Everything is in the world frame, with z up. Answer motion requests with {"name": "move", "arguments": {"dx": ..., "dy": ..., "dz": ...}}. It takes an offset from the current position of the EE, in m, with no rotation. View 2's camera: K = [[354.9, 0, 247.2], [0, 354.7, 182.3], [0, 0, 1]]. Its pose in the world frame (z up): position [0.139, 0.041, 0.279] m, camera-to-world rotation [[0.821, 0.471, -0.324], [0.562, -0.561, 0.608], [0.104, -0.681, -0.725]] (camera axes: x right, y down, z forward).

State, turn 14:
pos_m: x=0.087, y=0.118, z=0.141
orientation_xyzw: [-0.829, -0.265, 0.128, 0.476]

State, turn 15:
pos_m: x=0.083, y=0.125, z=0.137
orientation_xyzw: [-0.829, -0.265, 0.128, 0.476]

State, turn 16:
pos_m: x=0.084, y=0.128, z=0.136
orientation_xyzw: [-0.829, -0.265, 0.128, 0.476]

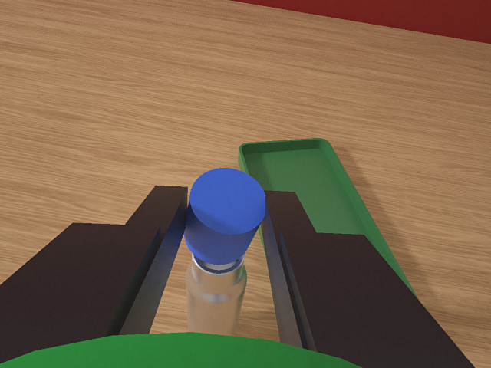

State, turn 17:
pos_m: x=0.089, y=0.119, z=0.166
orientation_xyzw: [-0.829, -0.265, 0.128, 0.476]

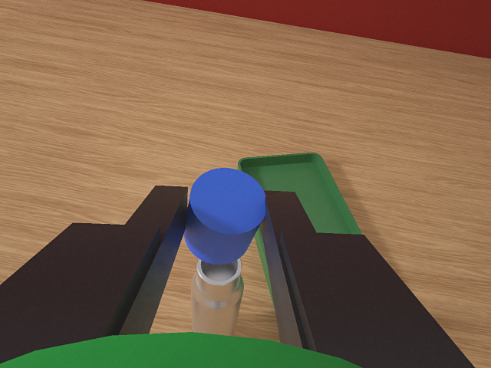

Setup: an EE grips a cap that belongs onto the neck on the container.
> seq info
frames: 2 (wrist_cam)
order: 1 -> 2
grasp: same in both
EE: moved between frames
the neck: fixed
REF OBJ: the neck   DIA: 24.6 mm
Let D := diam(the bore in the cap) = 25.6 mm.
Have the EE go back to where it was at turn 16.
{"name": "move", "arguments": {"dx": -0.005, "dy": 0.009, "dz": -0.030}}
